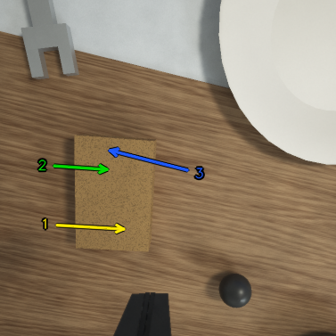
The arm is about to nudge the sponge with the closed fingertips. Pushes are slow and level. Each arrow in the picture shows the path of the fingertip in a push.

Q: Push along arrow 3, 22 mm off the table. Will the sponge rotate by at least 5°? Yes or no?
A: Yes
